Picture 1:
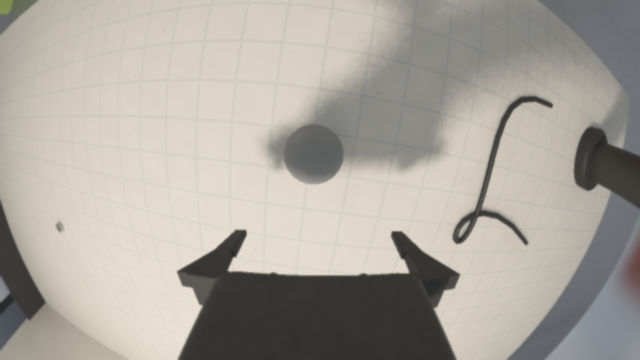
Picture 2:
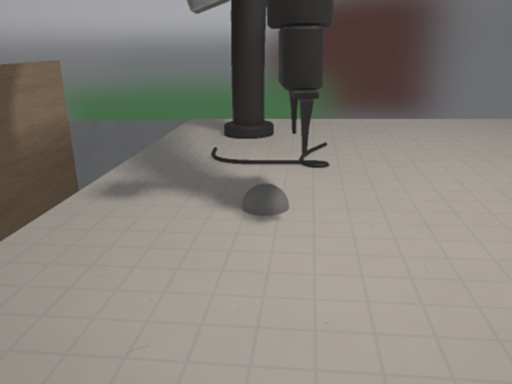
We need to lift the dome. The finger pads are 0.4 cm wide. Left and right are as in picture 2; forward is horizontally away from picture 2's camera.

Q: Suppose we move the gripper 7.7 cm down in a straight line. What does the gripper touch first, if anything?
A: The table
